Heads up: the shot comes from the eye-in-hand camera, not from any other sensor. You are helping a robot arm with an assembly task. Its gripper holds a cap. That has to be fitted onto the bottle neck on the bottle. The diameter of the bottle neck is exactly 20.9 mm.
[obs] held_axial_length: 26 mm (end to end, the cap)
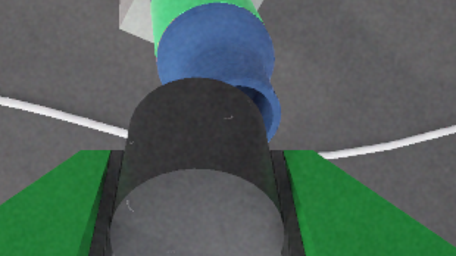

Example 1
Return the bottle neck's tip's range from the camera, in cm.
12.6 cm

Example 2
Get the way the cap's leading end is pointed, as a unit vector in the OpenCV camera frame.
[0.00, -0.43, 0.91]

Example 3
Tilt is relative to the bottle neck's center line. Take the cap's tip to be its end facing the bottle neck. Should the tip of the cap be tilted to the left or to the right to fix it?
The tip should be tilted to the left.

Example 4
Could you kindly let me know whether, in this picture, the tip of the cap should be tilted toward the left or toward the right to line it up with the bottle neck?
The tip should be tilted toward the left.

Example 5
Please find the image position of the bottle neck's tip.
(234, 120)

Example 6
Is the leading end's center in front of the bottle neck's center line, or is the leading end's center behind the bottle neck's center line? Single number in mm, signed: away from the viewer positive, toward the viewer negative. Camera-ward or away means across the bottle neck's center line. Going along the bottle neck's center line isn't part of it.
-8

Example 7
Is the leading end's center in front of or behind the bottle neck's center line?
In front

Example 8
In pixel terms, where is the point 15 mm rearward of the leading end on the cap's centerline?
(196, 190)

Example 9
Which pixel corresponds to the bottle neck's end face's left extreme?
(189, 131)

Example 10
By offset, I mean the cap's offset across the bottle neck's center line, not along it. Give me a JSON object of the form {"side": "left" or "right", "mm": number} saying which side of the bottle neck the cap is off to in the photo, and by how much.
{"side": "left", "mm": 8}

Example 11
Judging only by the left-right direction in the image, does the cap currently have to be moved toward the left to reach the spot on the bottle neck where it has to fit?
No

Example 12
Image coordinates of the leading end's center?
(196, 136)

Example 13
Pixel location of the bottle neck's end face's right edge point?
(279, 108)

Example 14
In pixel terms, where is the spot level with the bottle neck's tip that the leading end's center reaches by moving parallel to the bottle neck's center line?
(189, 97)
